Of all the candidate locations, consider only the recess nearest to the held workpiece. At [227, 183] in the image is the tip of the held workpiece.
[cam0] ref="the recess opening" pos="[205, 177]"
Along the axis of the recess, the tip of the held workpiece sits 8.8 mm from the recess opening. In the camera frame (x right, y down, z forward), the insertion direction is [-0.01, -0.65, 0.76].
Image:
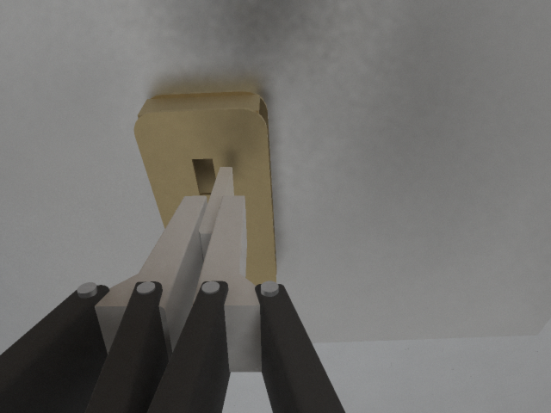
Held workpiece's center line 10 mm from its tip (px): [224, 193]
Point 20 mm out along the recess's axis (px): [200, 202]
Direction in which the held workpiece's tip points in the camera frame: [0.02, -0.53, 0.85]
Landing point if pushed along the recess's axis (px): [229, 172]
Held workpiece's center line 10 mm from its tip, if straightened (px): [225, 195]
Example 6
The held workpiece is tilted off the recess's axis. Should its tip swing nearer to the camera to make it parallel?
Yes
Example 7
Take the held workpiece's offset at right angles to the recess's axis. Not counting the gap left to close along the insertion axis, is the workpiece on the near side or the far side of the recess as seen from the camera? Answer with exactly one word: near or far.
near
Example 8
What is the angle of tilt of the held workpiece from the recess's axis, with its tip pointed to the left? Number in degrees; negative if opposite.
-4
